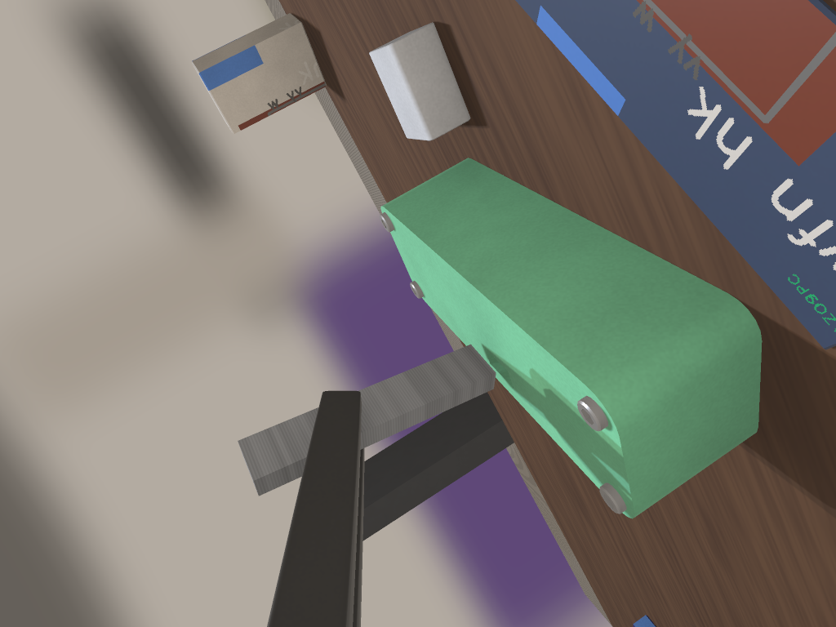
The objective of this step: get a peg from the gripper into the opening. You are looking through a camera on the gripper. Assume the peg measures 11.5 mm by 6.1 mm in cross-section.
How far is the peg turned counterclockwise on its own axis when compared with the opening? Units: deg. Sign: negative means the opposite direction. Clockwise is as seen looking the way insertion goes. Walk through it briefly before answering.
Across its tip, its midline runs from [470, 352] to [494, 381]
Matched to the opening, that would run from [470, 355] to [495, 377]
So it's rolled about 12° clockwise
Answer: -12
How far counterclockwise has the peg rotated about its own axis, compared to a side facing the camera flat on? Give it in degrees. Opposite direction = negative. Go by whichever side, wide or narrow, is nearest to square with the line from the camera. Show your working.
Across its tip, its midline runs from [470, 352] to [494, 381]
Square to the camera, that would run from [473, 346] to [491, 386]
So it's rolled about 36° counterclockwise
Answer: 36
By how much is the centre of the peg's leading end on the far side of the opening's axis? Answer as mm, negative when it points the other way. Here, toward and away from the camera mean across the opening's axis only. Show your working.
Tip at [482, 366], opening at [498, 367]
Gap along the axis ≈ 3.0 mm
Pushed straight in, it lands at [491, 360]
Its miss has a component of 1.9 px away from the camera
Scale that way ≈ 0.81 px/mm
Offset = 1.9 / 0.81 = 2.3 mm
Answer: 2.3
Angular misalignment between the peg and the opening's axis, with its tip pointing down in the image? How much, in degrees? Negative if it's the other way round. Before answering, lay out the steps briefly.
Tip at [482, 366]
50 mm back along its center line: [299, 445]
If it were straight, that would be at [312, 471]
The difference has a component of 27.4 px up in the image
At about 4.25 px/mm, that's 27.4 / 4.25 = 6.4 mm
Its back end leans asin(6.4 / 50) = 7° that way, so its tip points down in the image
Answer: 7
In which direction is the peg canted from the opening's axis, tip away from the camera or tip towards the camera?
away
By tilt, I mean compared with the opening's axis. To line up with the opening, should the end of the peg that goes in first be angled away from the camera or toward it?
toward
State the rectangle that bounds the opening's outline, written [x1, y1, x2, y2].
[483, 346, 514, 389]
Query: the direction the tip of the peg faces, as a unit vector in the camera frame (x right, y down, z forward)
[0.87, -0.33, 0.36]
